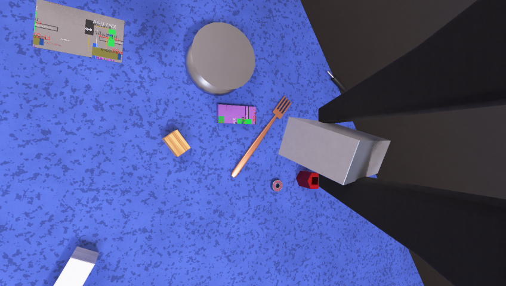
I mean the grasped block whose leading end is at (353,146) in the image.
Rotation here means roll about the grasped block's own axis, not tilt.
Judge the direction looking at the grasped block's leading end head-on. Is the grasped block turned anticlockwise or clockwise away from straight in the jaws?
Anticlockwise

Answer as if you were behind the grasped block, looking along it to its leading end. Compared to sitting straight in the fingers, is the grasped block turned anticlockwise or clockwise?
Clockwise
